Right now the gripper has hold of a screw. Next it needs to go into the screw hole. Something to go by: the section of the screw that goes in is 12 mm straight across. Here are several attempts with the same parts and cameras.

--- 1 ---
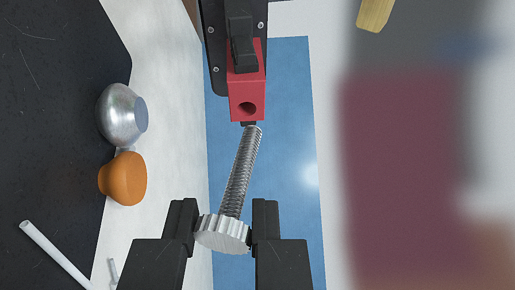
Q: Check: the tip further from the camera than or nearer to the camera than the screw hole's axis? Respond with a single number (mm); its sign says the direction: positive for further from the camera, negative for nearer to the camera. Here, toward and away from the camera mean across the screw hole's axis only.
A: 4.7
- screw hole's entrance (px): (246, 109)
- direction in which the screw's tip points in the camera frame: [0.20, -0.76, 0.61]

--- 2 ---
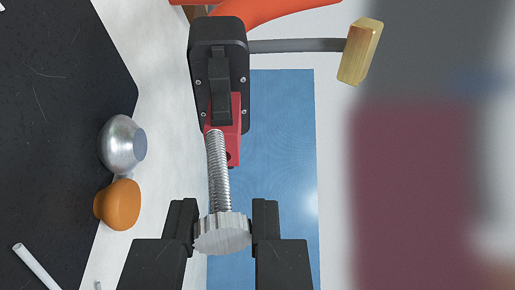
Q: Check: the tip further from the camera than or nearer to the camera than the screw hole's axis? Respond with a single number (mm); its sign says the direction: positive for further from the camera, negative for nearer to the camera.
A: -25.6
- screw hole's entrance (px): (222, 156)
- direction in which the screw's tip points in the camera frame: [-0.16, -0.72, 0.68]

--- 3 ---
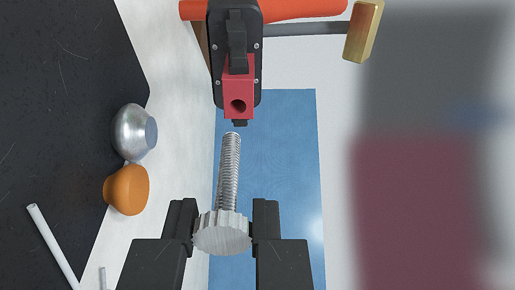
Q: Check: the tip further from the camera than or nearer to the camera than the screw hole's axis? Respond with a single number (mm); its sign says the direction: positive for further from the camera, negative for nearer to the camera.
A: -0.5
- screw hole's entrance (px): (237, 106)
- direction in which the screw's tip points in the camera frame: [0.00, -0.68, 0.73]

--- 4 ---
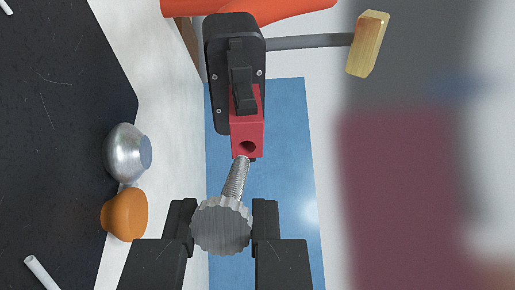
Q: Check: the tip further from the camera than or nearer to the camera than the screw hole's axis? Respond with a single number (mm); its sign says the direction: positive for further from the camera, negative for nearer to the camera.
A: 2.8
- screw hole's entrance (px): (246, 147)
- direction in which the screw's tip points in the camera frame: [0.08, -0.37, 0.92]

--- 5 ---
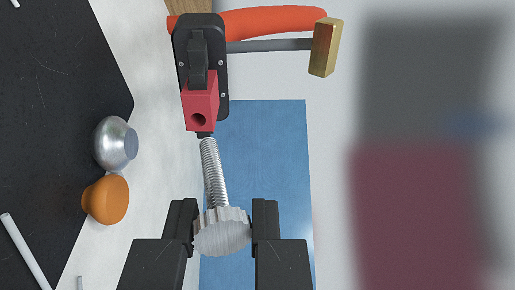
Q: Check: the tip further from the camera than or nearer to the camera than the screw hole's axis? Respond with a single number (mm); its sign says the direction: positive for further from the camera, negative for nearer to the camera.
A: -15.8
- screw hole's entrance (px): (198, 120)
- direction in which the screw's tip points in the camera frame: [-0.23, -0.61, 0.76]

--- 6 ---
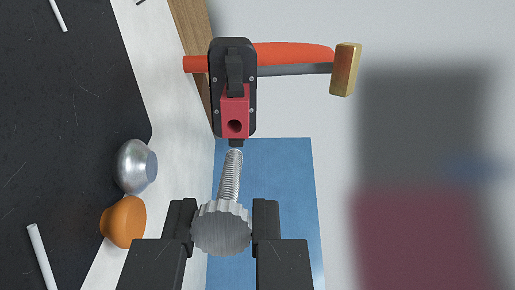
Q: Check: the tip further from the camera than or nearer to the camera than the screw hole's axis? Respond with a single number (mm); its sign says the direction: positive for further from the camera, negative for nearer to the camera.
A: -2.3
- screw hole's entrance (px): (234, 126)
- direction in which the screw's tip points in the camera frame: [0.01, -0.46, 0.89]

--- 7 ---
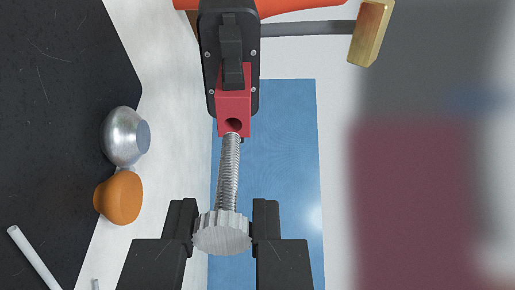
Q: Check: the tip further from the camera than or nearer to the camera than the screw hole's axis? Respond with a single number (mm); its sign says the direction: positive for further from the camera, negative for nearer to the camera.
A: 0.0
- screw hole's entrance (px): (232, 125)
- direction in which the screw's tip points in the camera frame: [0.00, -0.68, 0.73]

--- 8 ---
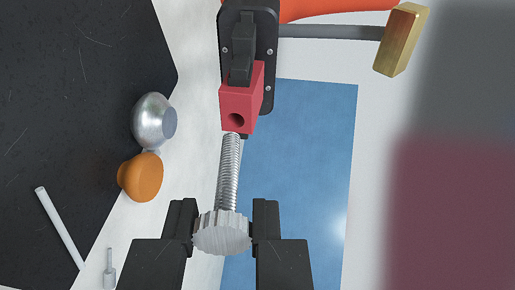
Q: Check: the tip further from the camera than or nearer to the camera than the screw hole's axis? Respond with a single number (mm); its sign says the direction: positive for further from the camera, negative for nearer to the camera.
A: -1.1
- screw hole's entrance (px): (235, 120)
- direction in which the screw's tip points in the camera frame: [0.00, -0.68, 0.73]
